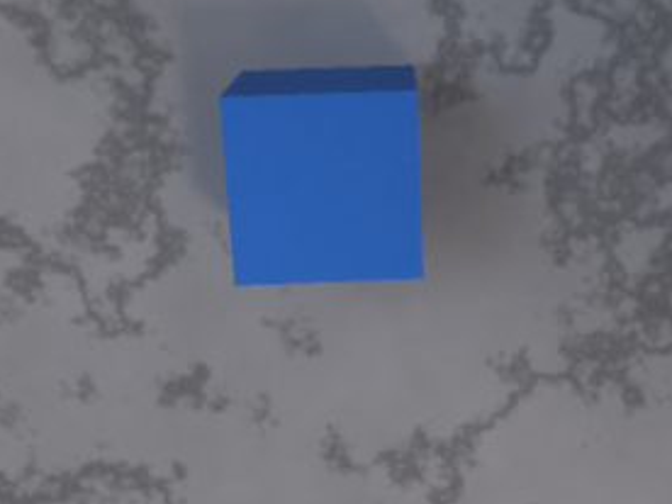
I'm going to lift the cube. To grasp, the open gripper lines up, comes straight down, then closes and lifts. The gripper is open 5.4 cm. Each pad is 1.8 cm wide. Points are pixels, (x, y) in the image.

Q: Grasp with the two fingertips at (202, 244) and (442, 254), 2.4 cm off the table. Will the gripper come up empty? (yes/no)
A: no
